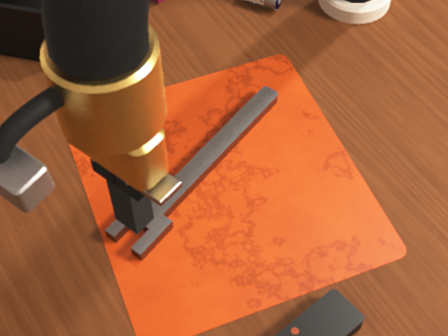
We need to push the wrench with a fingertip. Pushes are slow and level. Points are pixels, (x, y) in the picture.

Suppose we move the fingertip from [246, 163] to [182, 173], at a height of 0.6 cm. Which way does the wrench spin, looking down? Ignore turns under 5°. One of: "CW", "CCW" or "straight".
straight
